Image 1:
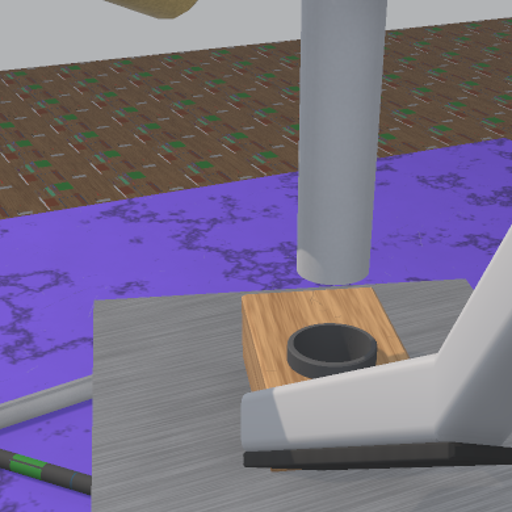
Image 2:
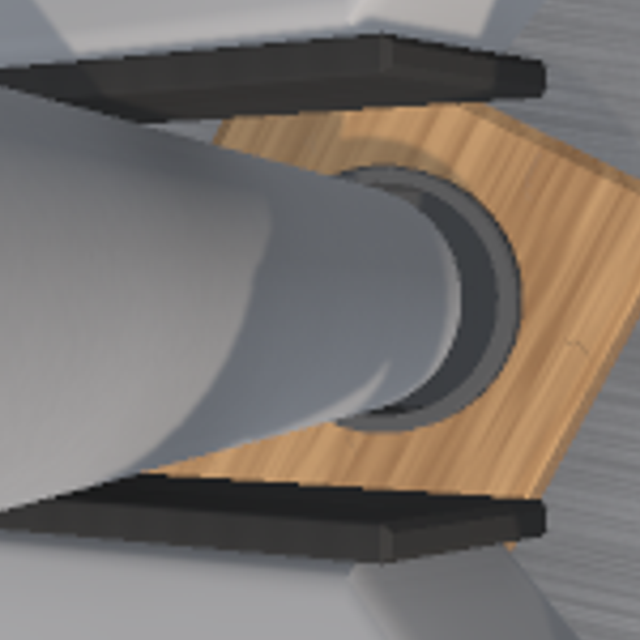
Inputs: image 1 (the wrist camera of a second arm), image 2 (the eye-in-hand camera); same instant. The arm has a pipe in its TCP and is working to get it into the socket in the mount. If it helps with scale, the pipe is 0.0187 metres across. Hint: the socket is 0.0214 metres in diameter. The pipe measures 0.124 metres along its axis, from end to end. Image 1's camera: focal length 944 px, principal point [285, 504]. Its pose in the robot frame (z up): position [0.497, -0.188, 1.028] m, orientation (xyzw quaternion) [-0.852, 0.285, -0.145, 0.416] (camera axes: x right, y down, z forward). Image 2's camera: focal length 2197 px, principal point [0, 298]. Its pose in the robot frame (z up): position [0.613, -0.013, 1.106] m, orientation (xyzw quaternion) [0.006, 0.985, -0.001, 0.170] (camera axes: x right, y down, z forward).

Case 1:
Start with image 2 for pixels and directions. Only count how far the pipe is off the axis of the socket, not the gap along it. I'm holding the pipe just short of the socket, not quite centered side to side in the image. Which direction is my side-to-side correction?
Leftward.

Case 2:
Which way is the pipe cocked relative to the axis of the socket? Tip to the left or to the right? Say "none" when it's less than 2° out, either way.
none
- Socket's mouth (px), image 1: [332, 343]
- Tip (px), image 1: [332, 269]
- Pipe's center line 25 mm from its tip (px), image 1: [337, 172]
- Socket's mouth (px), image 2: [379, 299]
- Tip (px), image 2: [346, 298]
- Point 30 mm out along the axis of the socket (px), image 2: [313, 299]
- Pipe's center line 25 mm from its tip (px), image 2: [280, 298]
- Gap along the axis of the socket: 22 mm
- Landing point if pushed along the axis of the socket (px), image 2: [390, 298]
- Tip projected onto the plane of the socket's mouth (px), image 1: [329, 344]

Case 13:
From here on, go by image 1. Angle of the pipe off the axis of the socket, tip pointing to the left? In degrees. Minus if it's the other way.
0.0

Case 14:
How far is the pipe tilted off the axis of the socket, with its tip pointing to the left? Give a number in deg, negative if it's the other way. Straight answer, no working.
0.0

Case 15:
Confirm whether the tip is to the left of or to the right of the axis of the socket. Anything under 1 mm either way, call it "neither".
neither
